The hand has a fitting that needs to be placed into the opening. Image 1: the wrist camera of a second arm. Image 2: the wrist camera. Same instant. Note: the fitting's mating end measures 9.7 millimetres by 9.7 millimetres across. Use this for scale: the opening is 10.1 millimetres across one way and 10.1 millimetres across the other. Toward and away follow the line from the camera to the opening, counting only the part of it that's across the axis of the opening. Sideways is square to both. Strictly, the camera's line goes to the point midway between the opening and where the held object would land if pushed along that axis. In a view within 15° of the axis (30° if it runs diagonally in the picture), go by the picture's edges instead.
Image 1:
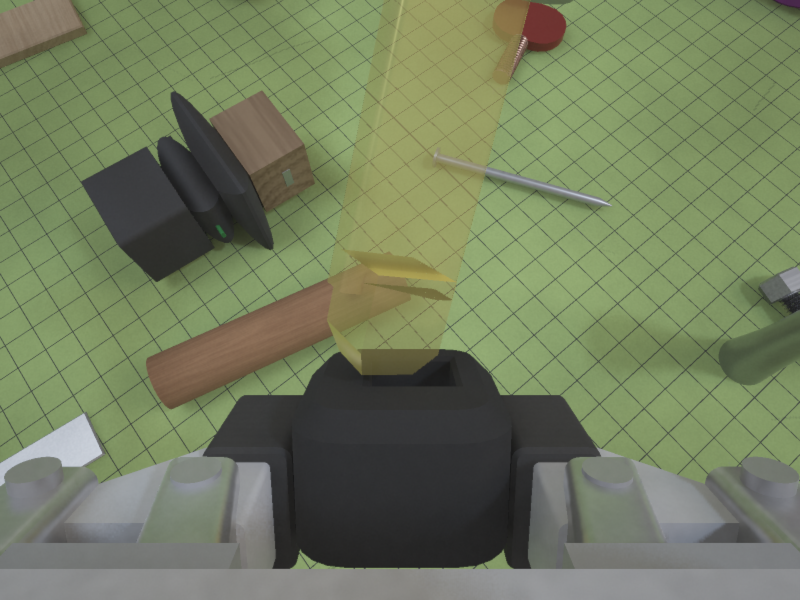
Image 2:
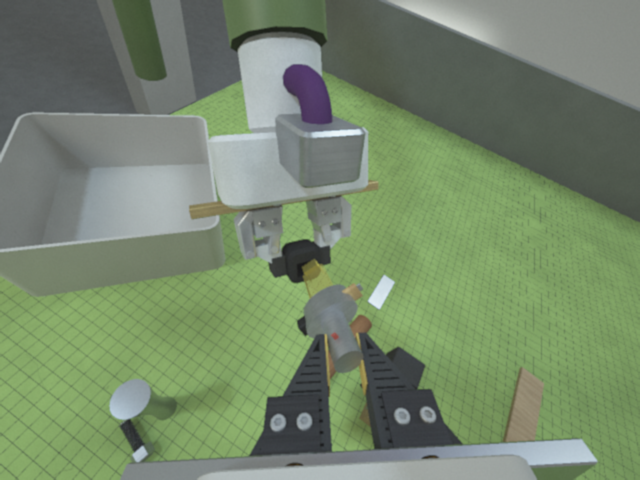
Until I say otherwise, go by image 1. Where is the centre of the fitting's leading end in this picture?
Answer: [375, 362]
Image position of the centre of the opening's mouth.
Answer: [411, 369]
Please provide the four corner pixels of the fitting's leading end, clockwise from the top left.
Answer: [339, 350], [386, 351], [412, 374], [361, 375]
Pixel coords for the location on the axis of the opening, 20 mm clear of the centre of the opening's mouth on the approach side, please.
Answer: [412, 202]
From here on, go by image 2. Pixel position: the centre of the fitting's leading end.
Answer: [311, 266]
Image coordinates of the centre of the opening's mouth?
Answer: [304, 269]
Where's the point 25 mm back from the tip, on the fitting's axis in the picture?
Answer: [318, 284]
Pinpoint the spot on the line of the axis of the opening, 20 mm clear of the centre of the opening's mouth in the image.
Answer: [316, 284]
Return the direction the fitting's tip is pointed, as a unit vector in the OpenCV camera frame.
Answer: [-0.20, -0.34, 0.92]
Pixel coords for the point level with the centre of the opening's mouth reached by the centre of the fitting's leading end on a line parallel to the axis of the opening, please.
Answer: [310, 265]
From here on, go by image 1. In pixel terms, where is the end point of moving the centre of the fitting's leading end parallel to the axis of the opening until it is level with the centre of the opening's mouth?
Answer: [375, 376]
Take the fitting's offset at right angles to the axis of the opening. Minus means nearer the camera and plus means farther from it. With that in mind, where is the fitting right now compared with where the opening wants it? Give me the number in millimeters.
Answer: -2 mm
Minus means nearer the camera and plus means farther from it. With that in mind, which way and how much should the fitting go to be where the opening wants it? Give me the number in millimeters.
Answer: +2 mm
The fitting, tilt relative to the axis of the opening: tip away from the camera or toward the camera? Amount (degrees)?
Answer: 3.9° away
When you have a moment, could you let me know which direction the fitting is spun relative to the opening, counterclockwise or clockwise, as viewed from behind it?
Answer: Counterclockwise
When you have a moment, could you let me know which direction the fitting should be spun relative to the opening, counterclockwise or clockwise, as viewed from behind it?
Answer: Clockwise
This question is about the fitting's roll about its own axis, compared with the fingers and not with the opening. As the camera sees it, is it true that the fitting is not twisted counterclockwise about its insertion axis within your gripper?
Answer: No
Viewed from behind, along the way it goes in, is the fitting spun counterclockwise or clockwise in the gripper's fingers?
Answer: counterclockwise
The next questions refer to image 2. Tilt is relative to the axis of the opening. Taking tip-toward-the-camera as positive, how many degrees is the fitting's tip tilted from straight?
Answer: -9.9 degrees
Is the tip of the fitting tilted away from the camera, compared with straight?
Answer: Yes
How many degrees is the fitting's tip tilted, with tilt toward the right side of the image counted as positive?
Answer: 9.1°
